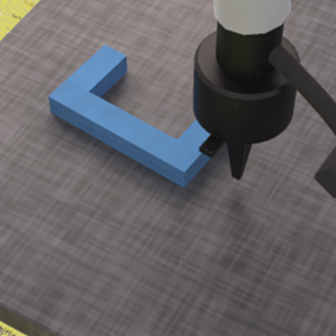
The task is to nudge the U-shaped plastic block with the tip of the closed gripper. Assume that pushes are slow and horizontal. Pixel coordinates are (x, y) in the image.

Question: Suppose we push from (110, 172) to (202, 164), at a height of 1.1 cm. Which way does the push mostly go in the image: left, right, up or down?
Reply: right

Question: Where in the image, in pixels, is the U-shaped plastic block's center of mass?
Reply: (135, 119)

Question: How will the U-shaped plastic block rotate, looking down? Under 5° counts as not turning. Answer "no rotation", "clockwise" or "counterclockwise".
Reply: counterclockwise
